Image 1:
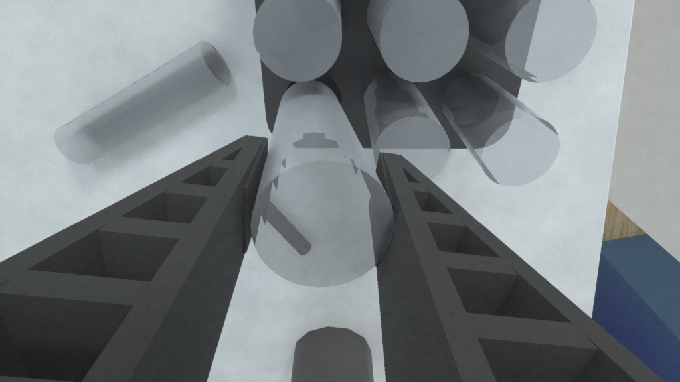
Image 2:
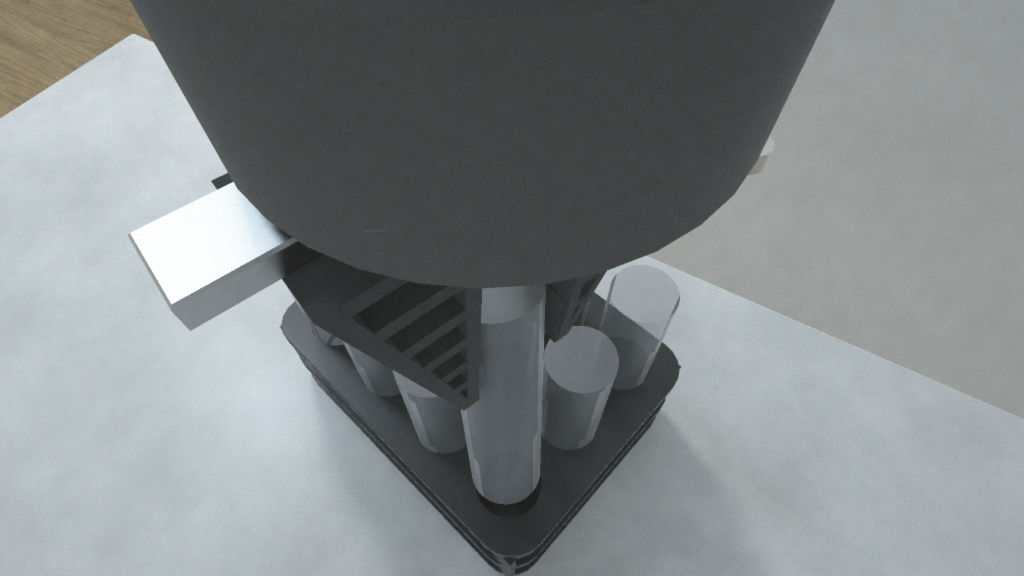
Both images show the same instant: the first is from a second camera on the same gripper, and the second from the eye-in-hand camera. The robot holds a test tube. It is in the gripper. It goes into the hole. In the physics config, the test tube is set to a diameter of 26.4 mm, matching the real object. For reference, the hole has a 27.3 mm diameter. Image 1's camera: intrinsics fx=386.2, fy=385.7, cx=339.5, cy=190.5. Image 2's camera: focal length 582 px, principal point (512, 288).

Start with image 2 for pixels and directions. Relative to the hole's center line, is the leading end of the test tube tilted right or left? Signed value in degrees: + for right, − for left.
1
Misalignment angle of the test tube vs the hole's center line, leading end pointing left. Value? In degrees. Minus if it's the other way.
-1
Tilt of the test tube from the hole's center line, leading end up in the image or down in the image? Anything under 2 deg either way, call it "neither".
Down
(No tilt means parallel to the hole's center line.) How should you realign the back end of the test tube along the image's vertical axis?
Tilt it down
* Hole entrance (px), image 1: (313, 100)
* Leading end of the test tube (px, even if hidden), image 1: (309, 110)
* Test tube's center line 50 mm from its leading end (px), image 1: (313, 141)
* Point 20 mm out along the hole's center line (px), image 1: (310, 114)
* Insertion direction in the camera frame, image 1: [0.00, -0.50, 0.86]
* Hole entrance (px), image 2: (508, 482)
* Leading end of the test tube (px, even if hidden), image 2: (506, 471)
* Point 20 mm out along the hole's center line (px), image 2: (508, 469)
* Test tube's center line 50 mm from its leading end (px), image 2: (501, 404)
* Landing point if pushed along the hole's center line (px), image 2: (506, 483)
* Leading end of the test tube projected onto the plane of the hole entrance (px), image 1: (312, 99)
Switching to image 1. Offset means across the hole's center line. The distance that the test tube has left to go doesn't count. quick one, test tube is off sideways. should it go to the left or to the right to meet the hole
to the right
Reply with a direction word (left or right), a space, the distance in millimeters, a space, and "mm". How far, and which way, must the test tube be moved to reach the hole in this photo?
right 1 mm
